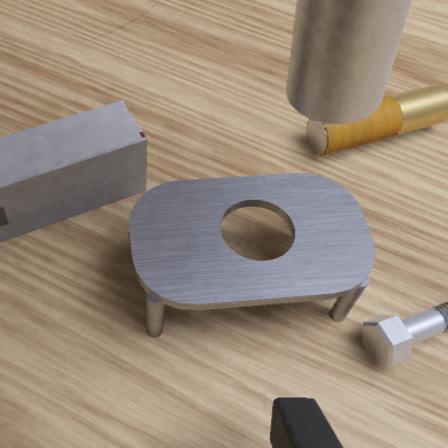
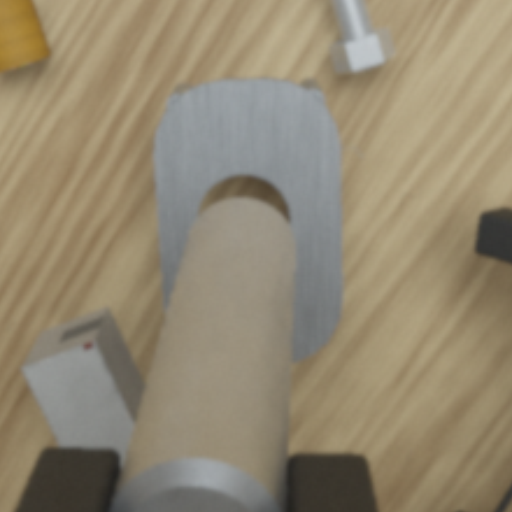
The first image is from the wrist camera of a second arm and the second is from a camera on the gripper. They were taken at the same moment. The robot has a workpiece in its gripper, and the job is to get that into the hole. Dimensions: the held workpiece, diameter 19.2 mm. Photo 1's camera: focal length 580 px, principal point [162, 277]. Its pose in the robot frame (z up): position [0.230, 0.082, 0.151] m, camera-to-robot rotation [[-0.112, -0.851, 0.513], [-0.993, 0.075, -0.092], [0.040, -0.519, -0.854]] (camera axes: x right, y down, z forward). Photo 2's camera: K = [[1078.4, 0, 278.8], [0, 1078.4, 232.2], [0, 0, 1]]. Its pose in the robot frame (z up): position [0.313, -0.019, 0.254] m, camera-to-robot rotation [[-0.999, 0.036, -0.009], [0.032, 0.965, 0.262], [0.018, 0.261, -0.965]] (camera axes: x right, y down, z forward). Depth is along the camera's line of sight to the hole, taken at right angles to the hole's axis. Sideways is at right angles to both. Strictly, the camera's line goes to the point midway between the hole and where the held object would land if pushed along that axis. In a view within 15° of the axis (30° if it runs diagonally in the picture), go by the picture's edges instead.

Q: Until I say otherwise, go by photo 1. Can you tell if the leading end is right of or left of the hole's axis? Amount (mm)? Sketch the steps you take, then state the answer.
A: Leading end at [332, 99], hole at [257, 229]
Gap along the axis ≈ 45.3 mm
Pushed straight in, it lands at [283, 229]
Its miss has a component of 24.7 px right
Scale that way ≈ 3.71 px/mm
Offset = 24.7 / 3.71 = 6.7 mm
=> 6.7 mm right
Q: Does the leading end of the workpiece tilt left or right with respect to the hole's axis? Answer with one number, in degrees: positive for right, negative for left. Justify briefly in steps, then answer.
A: Leading end at [332, 99]
20 mm back along its center line: [351, 8]
If it were straight, that would be at [365, 10]
The difference has a component of 13.9 px left
At about 5.75 px/mm, that's 13.9 / 5.75 = 2.4 mm
Its back end leans asin(2.4 / 20) = 7° that way, so its leading end points right
=> 7
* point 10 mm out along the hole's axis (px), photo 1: [264, 206]
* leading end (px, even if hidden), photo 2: [242, 244]
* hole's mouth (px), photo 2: [243, 219]
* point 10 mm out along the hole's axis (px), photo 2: [243, 231]
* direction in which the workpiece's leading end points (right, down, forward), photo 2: [0.03, -0.37, 0.93]
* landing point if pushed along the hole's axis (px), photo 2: [245, 188]
